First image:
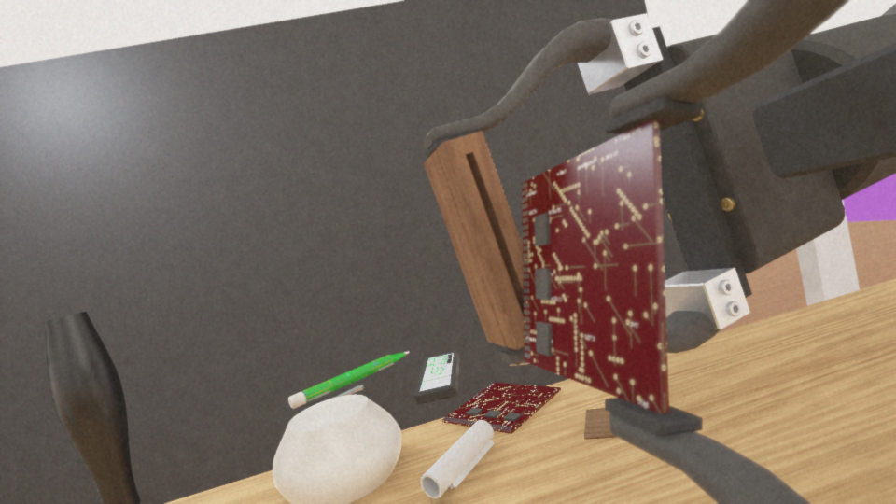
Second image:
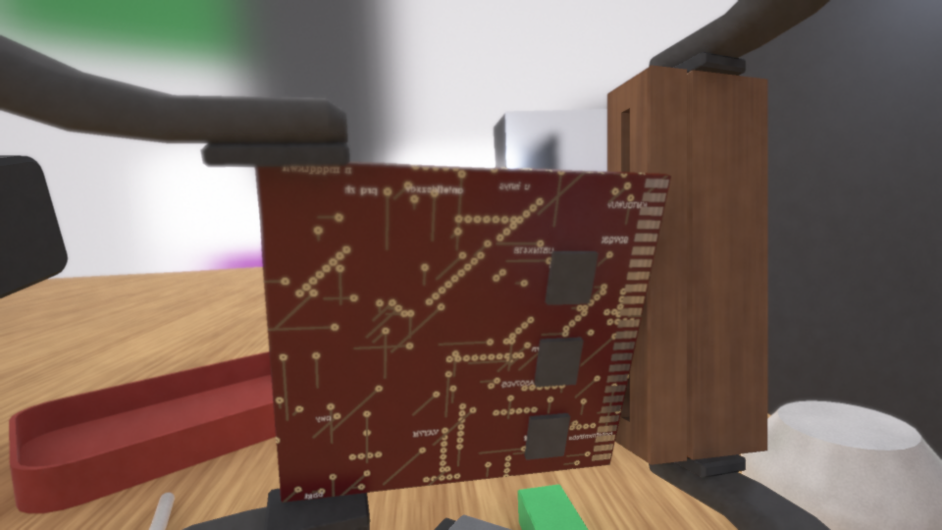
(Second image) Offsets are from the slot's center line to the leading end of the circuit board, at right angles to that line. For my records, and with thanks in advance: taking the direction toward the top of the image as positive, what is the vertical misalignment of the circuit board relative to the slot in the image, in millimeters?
-11 mm
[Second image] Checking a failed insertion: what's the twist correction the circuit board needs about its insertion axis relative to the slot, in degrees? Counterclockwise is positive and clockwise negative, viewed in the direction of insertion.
20°
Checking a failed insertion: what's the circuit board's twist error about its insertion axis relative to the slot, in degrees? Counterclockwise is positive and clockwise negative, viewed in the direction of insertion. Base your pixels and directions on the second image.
-20°
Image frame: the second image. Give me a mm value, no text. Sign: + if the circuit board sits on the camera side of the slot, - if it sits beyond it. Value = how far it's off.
3
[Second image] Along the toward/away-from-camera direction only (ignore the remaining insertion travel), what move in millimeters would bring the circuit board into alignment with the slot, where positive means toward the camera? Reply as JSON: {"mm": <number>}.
{"mm": -3}
